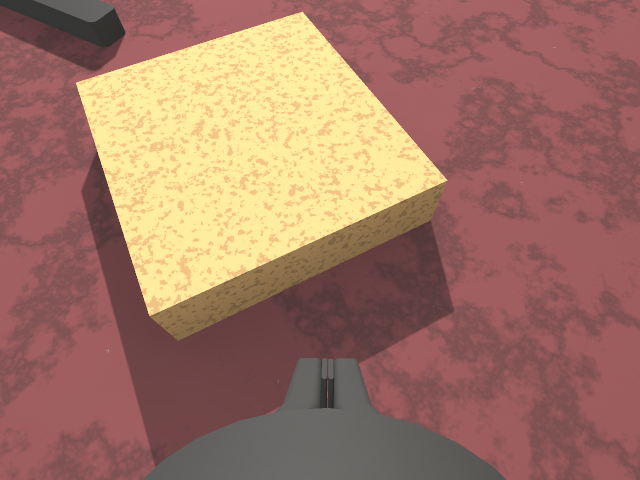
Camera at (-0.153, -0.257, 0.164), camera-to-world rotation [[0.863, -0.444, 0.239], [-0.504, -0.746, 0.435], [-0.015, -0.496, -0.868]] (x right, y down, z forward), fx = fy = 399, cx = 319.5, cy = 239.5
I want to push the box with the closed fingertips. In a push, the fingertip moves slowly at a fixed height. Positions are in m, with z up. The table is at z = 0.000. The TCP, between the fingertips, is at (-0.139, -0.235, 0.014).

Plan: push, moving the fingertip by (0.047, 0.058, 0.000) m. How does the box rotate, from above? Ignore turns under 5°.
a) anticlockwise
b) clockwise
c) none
a

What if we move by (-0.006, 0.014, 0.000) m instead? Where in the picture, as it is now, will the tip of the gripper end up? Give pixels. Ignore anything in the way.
(295, 356)
